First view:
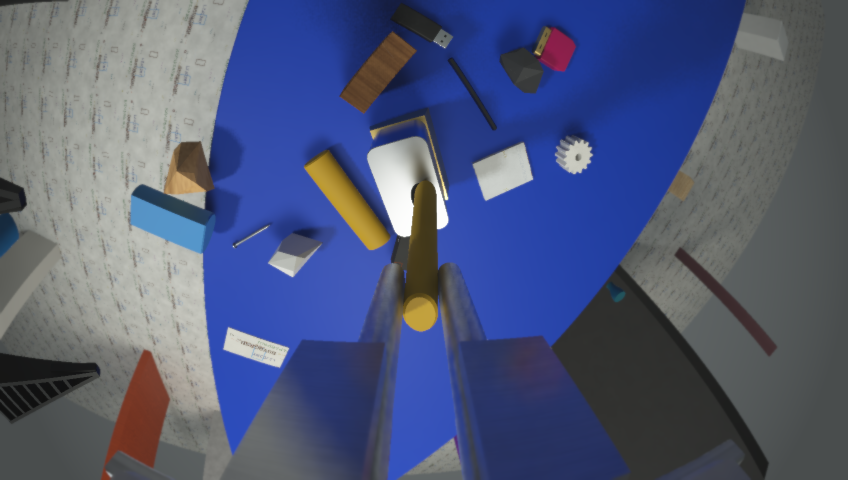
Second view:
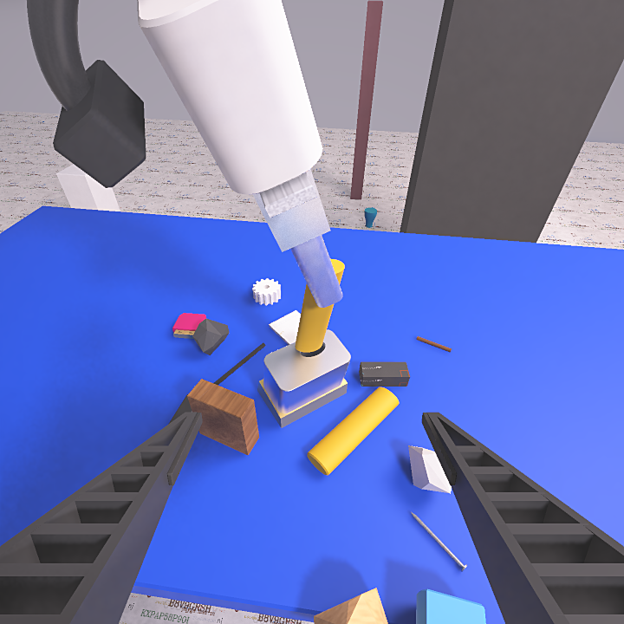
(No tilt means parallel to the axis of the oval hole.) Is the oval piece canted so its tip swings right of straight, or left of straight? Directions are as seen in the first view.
Right

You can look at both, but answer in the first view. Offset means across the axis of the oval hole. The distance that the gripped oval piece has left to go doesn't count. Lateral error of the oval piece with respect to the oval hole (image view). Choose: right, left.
Right

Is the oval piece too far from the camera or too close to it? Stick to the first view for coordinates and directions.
Too close to the camera, by 3.7 mm.

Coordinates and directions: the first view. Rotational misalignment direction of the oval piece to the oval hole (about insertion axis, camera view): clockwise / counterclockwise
clockwise
